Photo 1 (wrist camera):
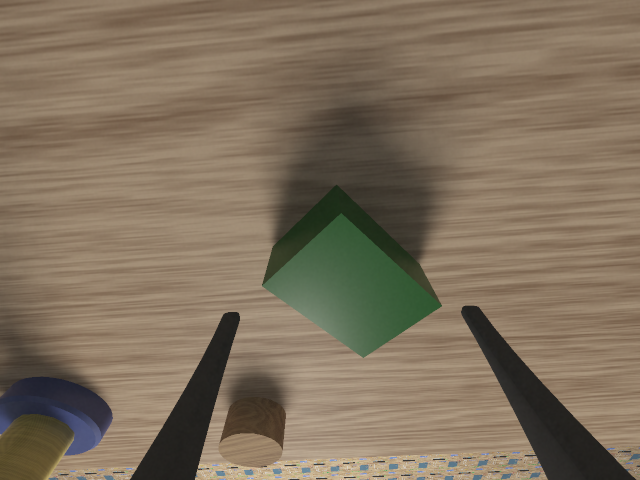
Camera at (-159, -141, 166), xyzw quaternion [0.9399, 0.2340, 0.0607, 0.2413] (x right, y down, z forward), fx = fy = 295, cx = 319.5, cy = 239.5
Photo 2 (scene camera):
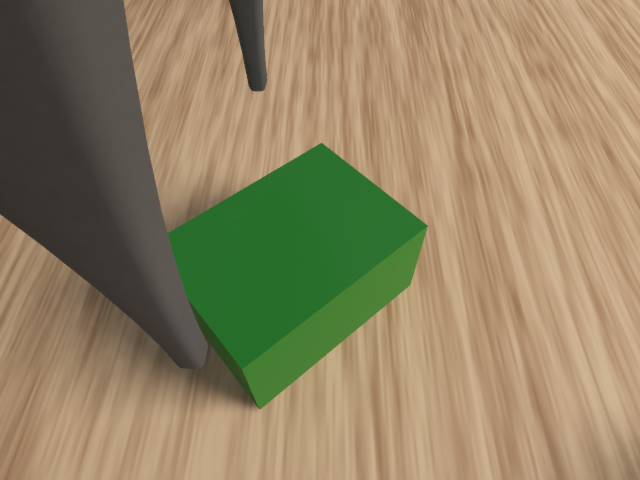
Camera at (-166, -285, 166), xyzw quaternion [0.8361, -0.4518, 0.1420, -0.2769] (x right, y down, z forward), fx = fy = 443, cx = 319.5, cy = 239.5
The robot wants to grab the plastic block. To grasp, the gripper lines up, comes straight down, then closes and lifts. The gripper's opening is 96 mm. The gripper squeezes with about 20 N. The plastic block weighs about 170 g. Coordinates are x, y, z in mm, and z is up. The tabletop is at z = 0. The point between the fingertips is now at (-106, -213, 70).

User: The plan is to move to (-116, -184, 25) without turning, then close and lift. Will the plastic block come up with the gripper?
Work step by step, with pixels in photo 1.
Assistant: Open fingertips: (261, 211) and (447, 204)
Their height above the table: 25 mm
Way in: clear.
The fingers overlap it by 16 mm from their tips.
They meet a corner or a slope.
That's too steep for friction to hold.
Answer: No

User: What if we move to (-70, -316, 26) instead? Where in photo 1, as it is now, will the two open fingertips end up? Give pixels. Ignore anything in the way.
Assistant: (250, 384) and (380, 380)

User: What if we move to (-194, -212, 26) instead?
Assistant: (93, 188) and (286, 181)

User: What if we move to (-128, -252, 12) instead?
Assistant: (207, 281) and (356, 277)

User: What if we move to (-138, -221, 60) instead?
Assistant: (172, 287) and (386, 281)

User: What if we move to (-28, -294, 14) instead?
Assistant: (314, 369) and (438, 366)

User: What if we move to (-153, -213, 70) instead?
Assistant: (128, 273) and (370, 266)

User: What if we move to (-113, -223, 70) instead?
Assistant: (217, 324) and (434, 318)
